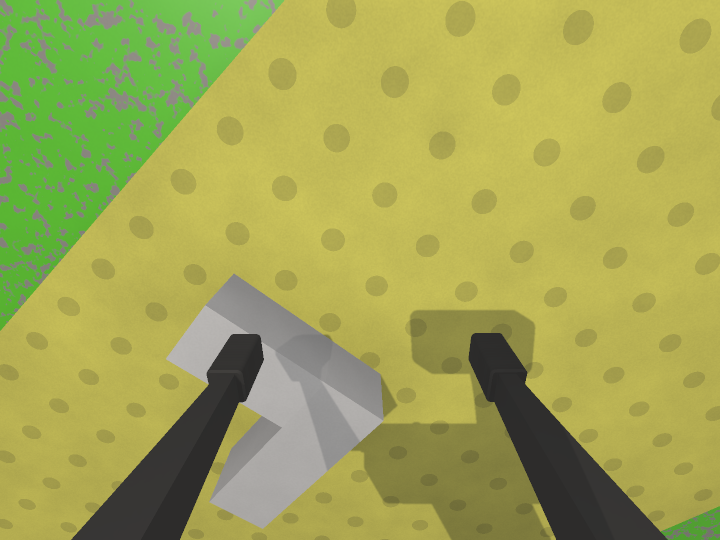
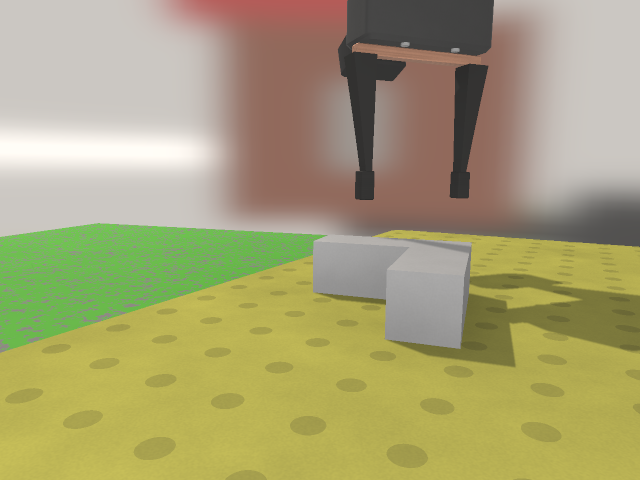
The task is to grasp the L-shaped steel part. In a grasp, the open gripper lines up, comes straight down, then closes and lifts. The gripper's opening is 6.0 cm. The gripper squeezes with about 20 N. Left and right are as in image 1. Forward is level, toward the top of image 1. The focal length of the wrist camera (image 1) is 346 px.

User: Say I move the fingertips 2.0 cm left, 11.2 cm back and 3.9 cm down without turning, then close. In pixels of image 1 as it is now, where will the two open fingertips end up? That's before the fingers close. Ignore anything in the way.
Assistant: [266, 485] and [382, 485]

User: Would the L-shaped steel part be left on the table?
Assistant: Yes.
